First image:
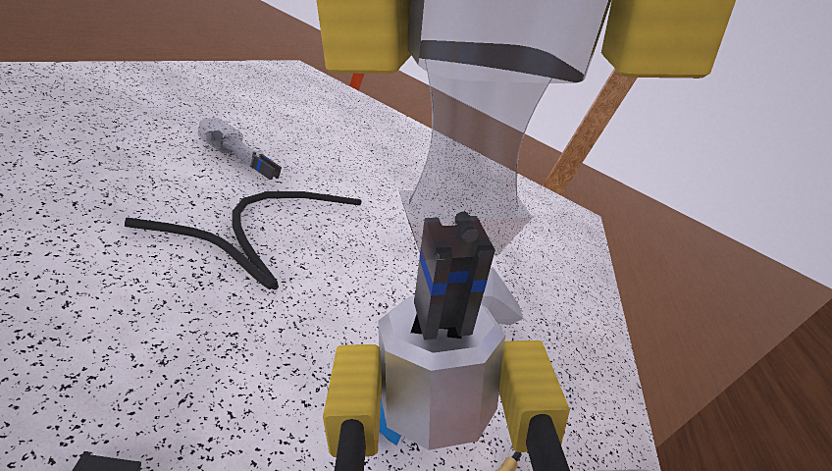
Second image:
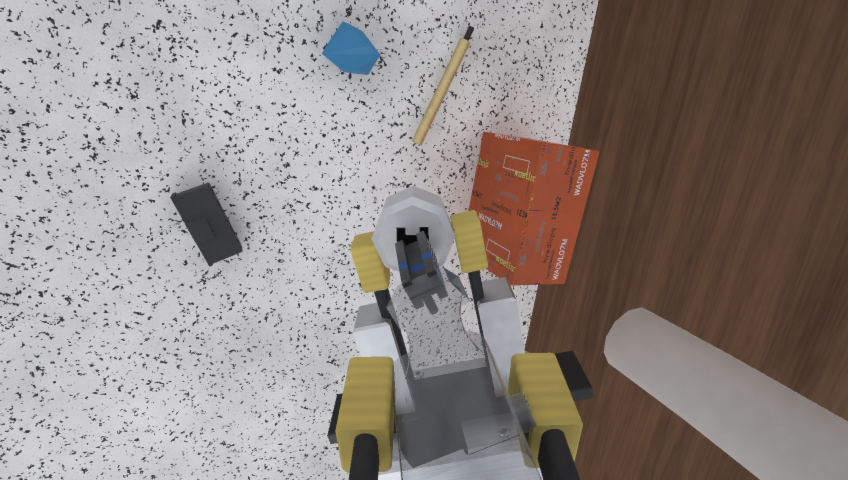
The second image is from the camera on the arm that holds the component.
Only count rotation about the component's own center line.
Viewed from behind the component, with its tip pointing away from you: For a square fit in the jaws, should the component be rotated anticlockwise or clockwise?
Clockwise
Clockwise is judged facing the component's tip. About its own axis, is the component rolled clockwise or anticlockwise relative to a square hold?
Clockwise
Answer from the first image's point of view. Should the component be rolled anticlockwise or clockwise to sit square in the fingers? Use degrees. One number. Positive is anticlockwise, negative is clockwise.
-22
